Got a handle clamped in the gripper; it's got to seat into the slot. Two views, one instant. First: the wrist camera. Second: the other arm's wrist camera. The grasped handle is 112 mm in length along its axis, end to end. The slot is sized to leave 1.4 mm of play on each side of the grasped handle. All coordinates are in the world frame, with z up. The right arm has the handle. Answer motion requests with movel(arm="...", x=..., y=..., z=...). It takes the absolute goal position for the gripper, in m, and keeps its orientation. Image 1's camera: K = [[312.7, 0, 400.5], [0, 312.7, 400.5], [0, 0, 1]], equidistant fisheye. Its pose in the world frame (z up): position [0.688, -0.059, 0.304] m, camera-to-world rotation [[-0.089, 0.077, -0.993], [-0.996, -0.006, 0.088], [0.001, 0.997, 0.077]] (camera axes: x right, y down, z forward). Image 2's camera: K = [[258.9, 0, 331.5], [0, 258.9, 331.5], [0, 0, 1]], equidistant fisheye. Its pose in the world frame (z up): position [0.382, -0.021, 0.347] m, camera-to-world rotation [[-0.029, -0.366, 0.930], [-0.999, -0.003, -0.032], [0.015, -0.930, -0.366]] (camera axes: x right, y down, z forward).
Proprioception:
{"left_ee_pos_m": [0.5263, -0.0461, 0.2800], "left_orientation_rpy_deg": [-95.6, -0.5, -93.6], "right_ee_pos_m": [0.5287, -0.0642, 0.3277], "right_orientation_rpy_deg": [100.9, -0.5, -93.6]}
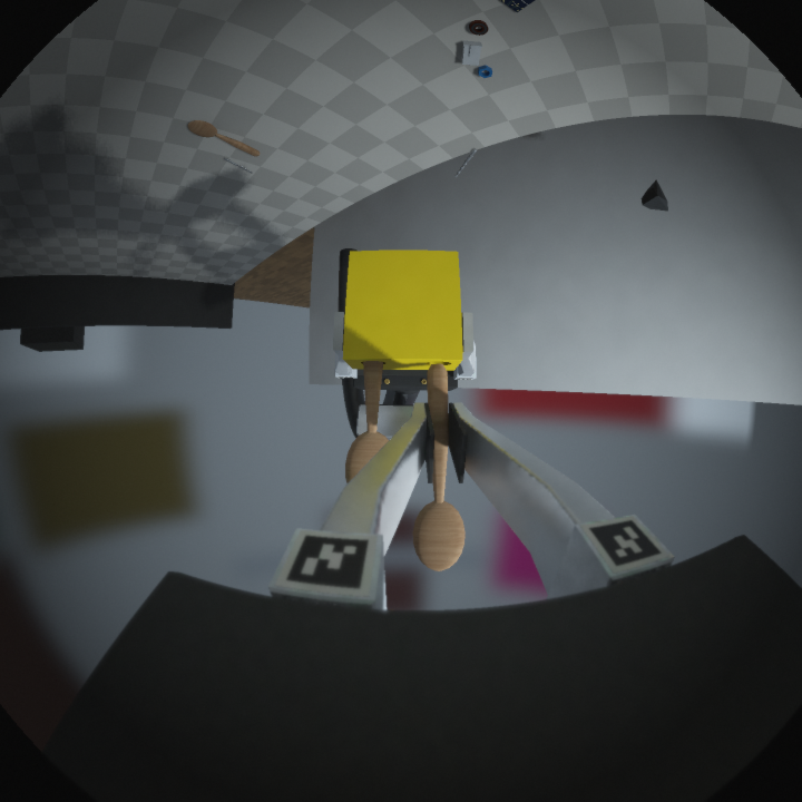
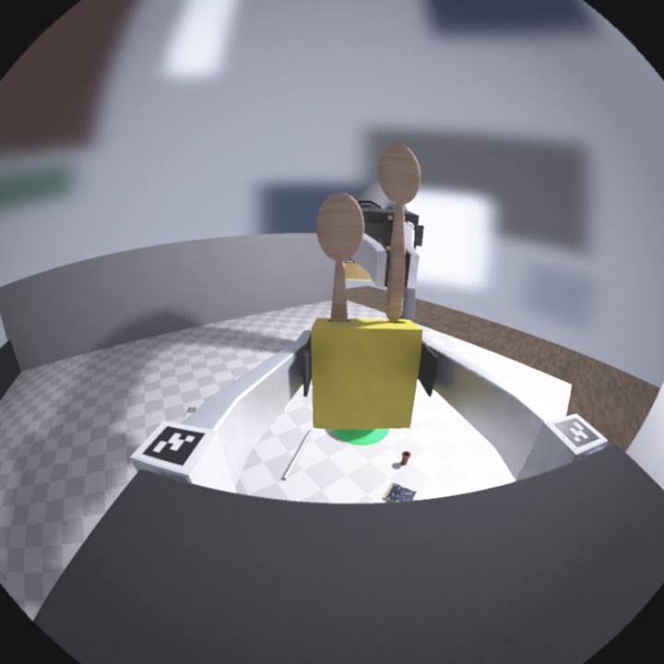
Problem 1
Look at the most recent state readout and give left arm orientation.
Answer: [-95.6, -0.5, -93.6]
